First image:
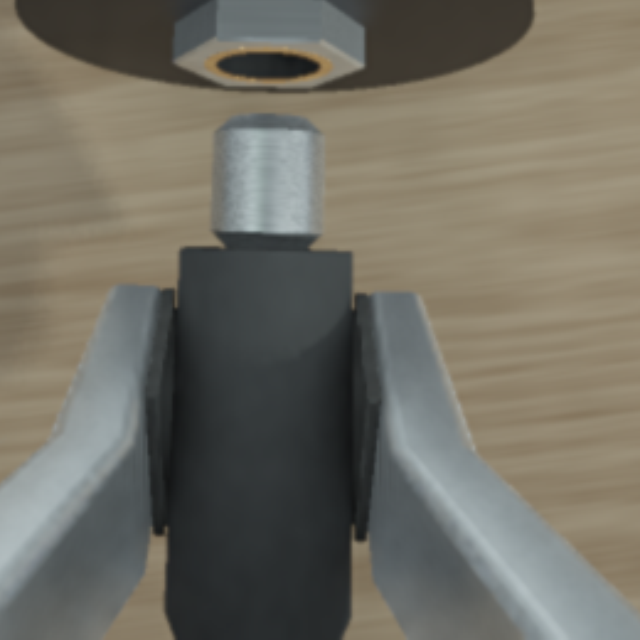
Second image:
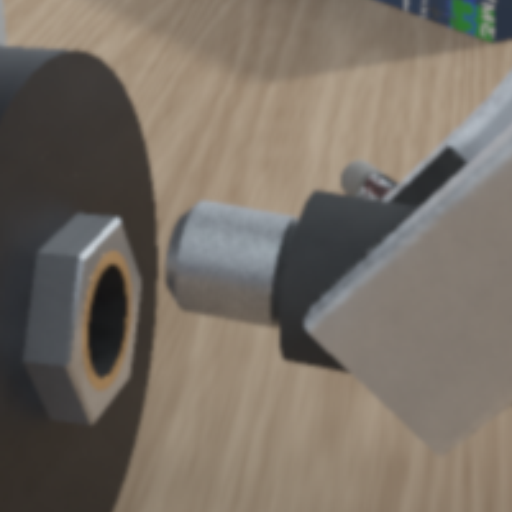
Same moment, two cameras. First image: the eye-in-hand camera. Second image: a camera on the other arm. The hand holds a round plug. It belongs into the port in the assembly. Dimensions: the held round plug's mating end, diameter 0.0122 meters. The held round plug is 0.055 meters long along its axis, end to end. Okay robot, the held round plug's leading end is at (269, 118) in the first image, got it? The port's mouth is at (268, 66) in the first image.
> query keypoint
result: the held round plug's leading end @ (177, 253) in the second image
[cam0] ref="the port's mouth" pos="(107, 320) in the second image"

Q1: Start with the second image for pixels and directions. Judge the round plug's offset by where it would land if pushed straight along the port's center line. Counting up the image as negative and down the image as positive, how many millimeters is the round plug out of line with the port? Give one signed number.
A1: -8.2 mm

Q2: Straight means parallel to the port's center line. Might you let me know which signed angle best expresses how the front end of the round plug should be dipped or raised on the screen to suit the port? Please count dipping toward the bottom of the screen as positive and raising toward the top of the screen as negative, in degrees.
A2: +5°

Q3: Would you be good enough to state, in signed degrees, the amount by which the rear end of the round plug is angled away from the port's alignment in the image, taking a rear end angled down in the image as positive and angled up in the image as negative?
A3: +5°

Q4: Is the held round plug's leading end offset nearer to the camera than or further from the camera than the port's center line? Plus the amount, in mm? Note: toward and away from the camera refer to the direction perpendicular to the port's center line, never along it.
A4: 3.5 mm nearer

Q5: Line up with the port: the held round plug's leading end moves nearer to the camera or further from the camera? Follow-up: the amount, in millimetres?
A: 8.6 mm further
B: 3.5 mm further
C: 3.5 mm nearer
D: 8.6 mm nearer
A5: B
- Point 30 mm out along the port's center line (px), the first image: (262, 322)
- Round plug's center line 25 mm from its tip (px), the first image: (263, 357)
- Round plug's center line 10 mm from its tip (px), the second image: (266, 269)
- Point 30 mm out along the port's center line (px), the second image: (370, 348)
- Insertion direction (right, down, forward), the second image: [-0.96, -0.10, 0.25]
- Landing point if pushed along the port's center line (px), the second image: (104, 246)
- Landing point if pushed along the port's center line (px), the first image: (271, 44)
